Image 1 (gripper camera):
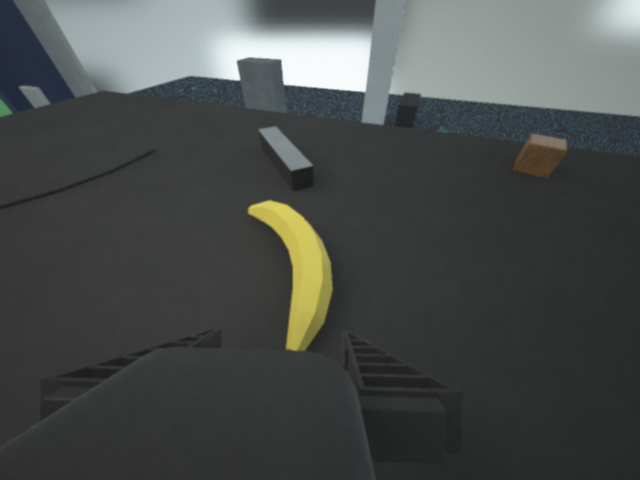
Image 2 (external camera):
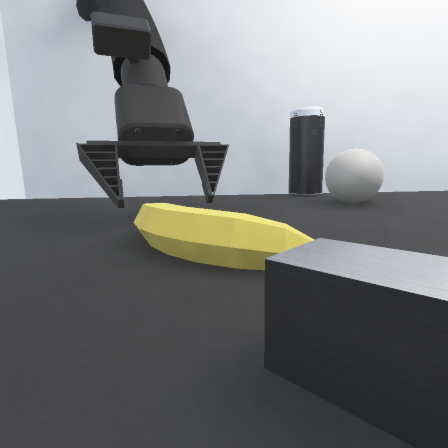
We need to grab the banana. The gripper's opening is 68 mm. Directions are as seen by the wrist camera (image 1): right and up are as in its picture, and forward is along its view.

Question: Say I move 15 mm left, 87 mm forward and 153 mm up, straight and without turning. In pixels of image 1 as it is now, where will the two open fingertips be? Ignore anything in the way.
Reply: (244, 136) and (317, 137)

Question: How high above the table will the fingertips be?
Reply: 68 mm

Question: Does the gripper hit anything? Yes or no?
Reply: No

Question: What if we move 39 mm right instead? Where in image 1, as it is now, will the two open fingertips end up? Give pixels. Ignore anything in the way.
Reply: (290, 337) and (410, 340)

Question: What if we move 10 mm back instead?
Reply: (213, 345) and (343, 348)
